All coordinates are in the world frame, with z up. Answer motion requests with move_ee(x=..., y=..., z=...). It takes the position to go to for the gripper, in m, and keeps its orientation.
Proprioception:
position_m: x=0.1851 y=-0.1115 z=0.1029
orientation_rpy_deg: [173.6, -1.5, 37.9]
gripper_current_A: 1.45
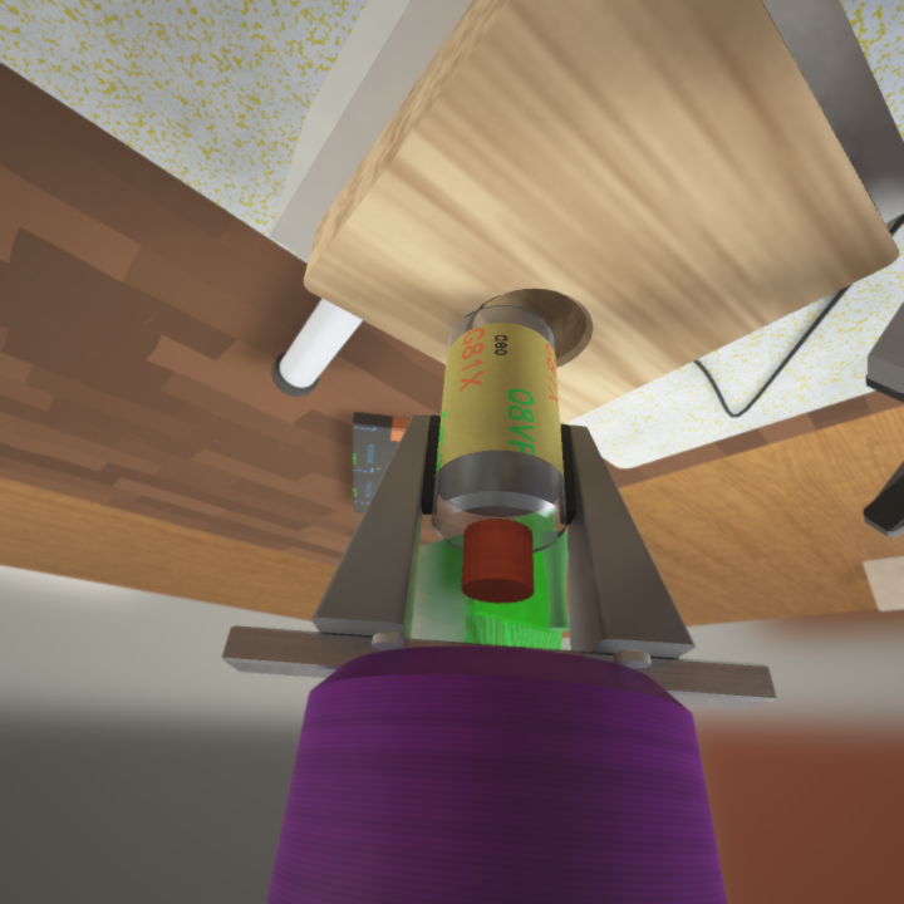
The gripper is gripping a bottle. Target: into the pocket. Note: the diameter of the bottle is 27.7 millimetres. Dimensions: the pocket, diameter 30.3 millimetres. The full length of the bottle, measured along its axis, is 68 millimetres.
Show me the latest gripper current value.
1.45 A

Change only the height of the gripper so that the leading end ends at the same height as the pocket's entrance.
move_ee(x=0.1851, y=-0.1115, z=0.1005)

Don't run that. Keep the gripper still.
move_ee(x=0.1851, y=-0.1115, z=0.1029)
